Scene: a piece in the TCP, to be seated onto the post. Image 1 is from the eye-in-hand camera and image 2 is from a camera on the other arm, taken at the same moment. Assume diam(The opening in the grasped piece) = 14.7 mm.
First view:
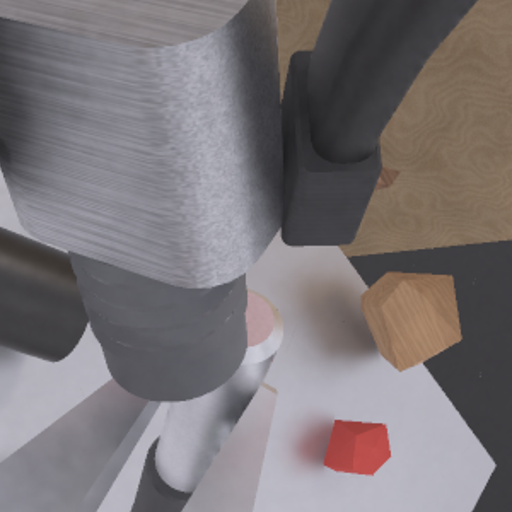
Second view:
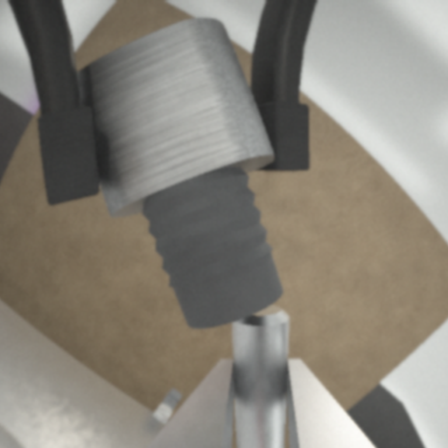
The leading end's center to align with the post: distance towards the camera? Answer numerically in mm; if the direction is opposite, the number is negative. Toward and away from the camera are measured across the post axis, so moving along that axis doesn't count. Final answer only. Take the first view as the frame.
-11.1
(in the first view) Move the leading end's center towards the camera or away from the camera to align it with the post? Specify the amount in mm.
away, 11.1 mm
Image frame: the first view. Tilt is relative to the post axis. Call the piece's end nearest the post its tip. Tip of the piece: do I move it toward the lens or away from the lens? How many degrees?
Away from the lens, 5°
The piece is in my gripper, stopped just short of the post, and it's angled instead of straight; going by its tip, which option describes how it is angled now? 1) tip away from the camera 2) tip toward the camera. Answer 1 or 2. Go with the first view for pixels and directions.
2
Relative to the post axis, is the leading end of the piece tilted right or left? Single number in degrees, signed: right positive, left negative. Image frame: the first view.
17
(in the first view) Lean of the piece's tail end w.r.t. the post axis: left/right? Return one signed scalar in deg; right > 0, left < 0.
-17
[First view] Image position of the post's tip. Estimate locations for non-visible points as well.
(241, 318)
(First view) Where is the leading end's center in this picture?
(175, 345)
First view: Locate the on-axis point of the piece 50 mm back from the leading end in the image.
(113, 38)
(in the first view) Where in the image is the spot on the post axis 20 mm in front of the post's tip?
(270, 239)
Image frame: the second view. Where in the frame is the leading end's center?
(235, 307)
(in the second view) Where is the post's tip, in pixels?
(260, 309)
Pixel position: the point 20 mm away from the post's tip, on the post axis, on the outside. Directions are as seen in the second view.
(260, 228)
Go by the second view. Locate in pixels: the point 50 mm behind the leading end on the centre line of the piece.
(159, 88)
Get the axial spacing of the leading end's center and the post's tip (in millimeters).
4.2 mm
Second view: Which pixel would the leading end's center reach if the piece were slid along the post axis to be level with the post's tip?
(235, 326)
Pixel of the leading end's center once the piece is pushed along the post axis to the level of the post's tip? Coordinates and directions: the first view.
(172, 359)
